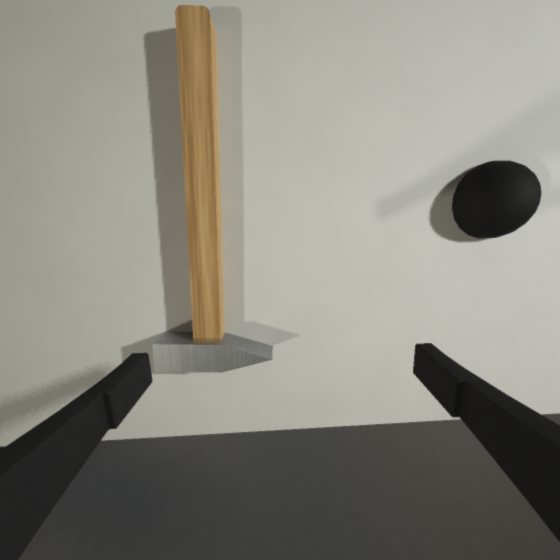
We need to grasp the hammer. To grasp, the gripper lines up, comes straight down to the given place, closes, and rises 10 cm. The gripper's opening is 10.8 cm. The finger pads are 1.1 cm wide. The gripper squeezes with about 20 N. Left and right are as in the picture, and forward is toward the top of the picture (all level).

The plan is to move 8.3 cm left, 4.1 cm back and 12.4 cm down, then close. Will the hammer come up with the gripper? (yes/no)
yes

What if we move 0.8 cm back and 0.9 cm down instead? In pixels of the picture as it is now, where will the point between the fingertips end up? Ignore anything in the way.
(282, 369)

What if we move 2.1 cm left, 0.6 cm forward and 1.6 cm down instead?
(236, 332)

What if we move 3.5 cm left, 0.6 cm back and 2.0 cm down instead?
(211, 353)

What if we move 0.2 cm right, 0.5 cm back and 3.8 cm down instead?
(285, 334)

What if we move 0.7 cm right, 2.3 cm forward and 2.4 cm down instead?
(295, 294)

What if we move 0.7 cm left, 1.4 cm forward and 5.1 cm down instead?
(269, 296)

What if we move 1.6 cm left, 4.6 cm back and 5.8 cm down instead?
(256, 380)

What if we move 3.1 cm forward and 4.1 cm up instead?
(285, 335)
